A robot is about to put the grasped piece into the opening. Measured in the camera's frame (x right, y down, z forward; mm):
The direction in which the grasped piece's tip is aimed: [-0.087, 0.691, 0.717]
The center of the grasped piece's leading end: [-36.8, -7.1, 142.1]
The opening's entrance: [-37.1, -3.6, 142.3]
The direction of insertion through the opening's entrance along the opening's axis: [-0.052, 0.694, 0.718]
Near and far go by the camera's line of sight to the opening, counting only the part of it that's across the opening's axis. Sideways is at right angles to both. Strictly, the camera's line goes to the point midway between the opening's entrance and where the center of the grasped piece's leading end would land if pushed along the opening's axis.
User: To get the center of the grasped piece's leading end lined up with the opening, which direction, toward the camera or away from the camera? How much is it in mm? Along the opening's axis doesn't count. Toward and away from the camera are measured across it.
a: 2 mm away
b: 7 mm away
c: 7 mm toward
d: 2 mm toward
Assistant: d

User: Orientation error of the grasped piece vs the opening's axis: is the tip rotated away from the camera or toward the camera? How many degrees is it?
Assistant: away, 1°

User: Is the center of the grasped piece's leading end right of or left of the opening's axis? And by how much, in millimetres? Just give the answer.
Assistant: right, 1 mm

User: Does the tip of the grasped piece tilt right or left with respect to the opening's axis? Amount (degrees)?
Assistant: left, 2°
